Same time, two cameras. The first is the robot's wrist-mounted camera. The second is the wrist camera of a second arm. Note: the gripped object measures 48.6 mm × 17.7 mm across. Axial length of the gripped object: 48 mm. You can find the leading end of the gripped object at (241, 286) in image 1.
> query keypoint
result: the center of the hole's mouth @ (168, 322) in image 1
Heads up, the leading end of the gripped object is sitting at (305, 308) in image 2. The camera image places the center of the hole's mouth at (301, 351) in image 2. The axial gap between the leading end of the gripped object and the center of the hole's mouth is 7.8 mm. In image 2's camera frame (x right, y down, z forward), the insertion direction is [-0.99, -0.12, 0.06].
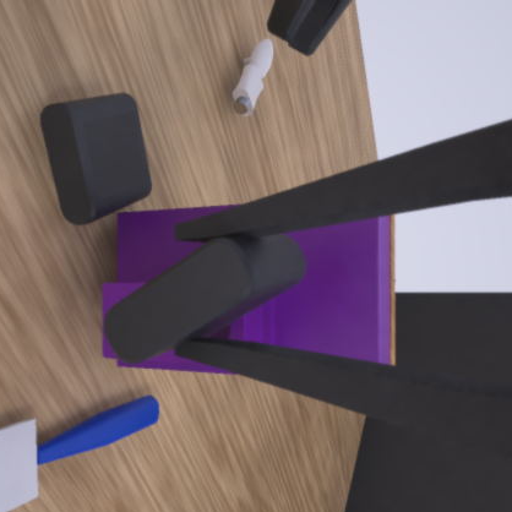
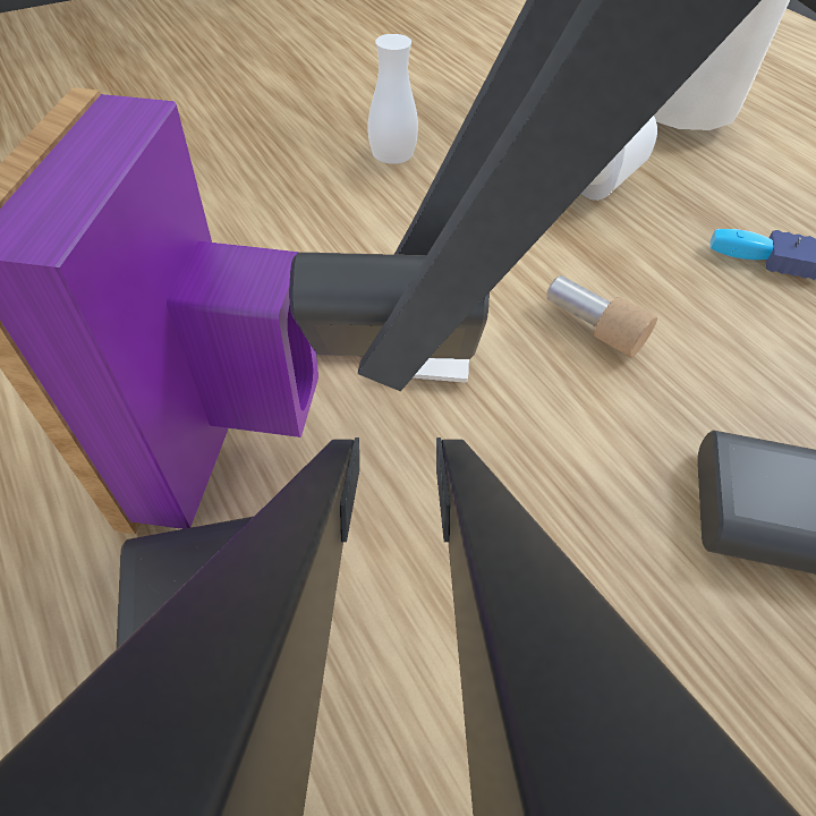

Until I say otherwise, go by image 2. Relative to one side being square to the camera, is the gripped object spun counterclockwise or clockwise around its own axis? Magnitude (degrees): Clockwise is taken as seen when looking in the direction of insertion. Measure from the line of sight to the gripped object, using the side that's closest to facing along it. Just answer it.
17° clockwise
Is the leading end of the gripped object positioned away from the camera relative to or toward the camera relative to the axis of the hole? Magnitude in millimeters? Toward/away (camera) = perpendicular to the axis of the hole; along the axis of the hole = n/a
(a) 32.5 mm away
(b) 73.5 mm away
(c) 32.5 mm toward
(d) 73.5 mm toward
c
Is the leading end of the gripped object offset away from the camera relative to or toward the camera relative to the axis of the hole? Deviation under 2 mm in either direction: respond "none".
toward
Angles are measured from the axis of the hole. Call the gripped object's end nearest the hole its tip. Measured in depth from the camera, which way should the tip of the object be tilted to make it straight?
Away from the camera
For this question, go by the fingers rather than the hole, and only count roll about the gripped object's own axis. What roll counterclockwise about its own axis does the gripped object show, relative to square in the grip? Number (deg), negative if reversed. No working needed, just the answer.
29
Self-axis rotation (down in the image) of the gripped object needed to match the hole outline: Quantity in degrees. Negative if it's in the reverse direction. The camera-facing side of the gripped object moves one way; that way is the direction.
-29
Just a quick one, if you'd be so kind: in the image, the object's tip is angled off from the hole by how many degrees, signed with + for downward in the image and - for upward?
+5°
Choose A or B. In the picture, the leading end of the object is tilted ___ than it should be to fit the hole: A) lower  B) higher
A
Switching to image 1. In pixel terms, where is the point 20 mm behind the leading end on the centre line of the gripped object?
(216, 293)
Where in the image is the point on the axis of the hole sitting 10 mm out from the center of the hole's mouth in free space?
(154, 323)
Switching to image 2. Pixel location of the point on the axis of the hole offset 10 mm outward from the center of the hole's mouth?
(331, 354)
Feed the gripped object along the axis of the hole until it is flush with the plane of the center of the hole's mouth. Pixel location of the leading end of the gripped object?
(278, 305)
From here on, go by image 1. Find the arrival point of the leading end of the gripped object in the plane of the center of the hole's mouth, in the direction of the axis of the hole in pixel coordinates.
(250, 286)
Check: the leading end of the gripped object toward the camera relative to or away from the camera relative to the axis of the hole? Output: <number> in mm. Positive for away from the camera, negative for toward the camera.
-33.2
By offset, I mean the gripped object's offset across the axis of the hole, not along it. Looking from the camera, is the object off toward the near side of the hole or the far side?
Near side
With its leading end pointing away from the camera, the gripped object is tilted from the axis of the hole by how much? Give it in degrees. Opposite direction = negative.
1
